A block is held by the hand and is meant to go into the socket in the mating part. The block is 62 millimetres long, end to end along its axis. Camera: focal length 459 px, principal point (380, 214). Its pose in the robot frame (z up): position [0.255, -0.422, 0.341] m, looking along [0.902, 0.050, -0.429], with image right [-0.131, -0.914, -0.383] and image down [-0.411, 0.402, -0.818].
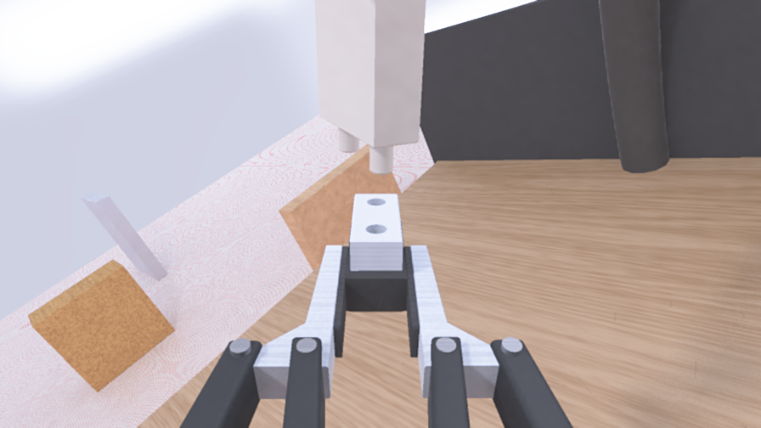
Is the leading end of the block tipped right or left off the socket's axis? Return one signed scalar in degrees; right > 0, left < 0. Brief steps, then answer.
Leading end at (364, 160)
30 mm back along its center line: (364, 40)
If it were straight, that would be at (362, 40)
The difference has a component of 1.7 px right
At about 4.16 px/mm, that's 1.7 / 4.16 = 0.4 mm
Its rear end leans asin(0.4 / 30) = 1° that way, so its leading end points left
Answer: -1
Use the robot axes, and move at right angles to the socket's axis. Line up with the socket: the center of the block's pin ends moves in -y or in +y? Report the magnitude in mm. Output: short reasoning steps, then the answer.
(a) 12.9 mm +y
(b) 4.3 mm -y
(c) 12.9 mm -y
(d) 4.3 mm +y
Move right ≈ 3.4 mm, along [-0.11, -0.92, -0.39]
Move away from the camera ≈ 11.6 mm, along [0.99, -0.10, -0.04]
y: 3.4 × -0.92 + 11.6 × -0.1 = -4.3 mm
Answer: b
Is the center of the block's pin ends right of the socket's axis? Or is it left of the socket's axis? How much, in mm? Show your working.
Leading end at (364, 160), socket at (376, 214)
Gap along the axis ≈ 21.3 mm
Pushed straight in, it lands at (365, 231)
Its miss has a component of 11.4 px left
Scale that way ≈ 3.36 px/mm
Offset = 11.4 / 3.36 = 3.4 mm
Answer: Left, 3.4 mm
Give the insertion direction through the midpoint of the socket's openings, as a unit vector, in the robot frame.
[0.00, 0.39, -0.92]
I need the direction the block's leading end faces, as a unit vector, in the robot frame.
[0.00, 0.40, -0.92]
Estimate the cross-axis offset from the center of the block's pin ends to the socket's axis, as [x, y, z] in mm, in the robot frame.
[11.2, -4.3, -1.8]
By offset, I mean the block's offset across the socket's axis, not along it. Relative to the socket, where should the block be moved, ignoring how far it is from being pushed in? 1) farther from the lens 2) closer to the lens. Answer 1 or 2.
1
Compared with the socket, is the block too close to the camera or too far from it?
Too close
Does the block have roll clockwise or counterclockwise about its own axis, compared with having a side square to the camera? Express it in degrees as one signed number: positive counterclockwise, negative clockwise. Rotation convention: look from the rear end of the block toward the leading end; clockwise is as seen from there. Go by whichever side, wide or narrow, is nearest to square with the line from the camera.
+25
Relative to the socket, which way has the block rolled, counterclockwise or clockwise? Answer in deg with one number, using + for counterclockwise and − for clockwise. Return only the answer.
+27
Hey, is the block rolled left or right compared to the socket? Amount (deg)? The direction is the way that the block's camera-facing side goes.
Right, 27 degrees
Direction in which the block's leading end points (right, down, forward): [-0.02, 0.91, 0.41]
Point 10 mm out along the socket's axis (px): (376, 184)
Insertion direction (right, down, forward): [0.00, 0.91, 0.41]
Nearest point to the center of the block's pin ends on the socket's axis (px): (376, 148)
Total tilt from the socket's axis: 1 degree
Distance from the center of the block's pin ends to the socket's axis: 12.1 mm
